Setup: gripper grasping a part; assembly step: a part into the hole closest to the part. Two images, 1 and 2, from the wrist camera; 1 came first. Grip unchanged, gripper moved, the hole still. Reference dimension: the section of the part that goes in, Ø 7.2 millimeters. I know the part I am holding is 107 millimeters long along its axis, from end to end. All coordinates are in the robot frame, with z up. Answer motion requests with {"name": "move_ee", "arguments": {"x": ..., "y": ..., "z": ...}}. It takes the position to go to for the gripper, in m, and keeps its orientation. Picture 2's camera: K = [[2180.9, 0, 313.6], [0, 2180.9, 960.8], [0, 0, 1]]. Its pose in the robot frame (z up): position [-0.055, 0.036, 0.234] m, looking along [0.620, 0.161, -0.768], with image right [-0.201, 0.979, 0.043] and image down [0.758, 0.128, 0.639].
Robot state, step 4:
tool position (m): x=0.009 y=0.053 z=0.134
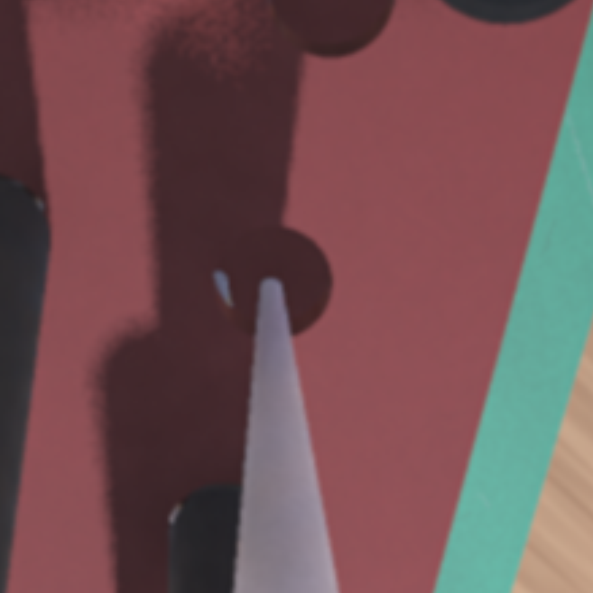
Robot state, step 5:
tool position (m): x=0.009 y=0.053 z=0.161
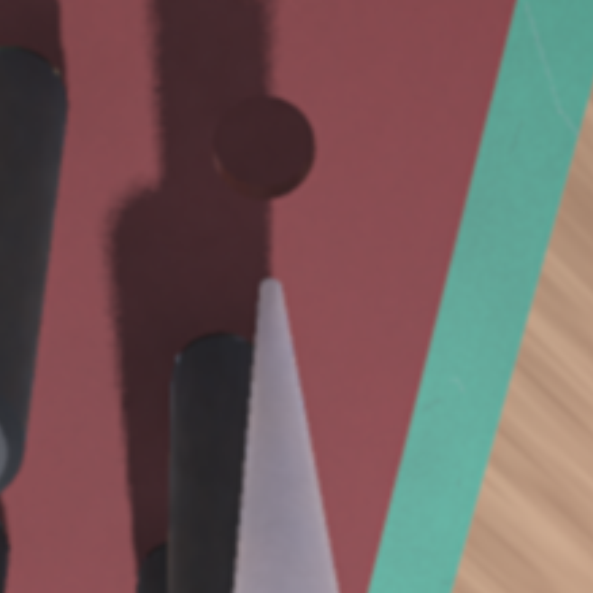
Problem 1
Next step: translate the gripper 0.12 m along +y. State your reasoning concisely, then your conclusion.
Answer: Now at x=0.009 y=0.053 z=0.161
Move by x=0.000 y=0.120 z=0.000
x: 0.009 + 0.000 = 0.009
y: 0.053 + 0.120 = 0.173
z: 0.161 + 0.000 = 0.161
So: {"name": "move_ee", "arguments": {"x": 0.009, "y": 0.173, "z": 0.161}}
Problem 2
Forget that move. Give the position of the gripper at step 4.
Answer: x=0.009 y=0.053 z=0.134
